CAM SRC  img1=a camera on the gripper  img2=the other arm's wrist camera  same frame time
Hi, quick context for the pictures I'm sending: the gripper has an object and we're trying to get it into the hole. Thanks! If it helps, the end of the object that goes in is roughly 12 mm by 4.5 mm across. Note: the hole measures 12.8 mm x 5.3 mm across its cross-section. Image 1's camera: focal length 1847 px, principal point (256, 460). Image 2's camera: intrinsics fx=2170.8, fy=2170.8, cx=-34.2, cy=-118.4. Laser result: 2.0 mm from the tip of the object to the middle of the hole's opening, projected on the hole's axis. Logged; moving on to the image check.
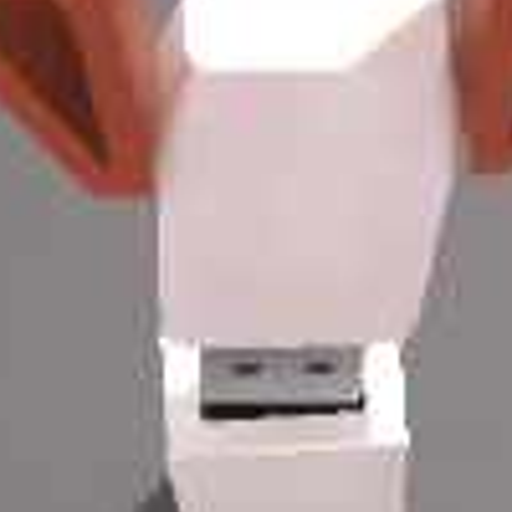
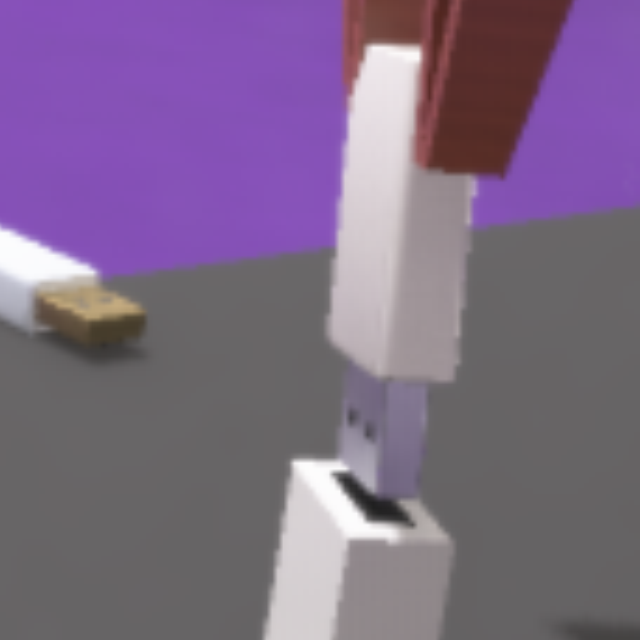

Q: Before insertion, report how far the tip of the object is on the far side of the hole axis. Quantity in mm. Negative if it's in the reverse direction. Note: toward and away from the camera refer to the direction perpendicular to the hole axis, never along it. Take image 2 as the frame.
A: 0
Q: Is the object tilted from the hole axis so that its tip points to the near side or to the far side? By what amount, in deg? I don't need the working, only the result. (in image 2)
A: near side, 4.6°
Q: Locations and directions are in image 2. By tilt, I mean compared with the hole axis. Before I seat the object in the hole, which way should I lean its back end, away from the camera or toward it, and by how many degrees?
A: Toward the camera, by 4.6 degrees.
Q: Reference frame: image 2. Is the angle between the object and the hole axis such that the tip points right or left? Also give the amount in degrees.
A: right, 3.5°
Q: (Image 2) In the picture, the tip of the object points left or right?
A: right
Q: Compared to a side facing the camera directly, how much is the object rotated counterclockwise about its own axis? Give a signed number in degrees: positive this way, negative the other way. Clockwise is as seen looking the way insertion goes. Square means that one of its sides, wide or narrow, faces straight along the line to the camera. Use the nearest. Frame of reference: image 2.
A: 20.6
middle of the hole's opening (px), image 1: (282, 385)
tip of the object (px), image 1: (277, 376)
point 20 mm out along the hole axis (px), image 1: (268, 260)
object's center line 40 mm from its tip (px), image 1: (313, 54)
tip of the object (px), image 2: (376, 480)
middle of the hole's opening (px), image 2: (371, 498)
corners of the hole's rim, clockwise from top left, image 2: (327, 471), (375, 474), (418, 527), (367, 523)
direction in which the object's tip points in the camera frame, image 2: [-0.09, 1.00, 0.02]
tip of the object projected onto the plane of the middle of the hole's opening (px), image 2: (373, 499)
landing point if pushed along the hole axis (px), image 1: (279, 387)
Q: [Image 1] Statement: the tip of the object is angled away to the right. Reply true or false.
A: false
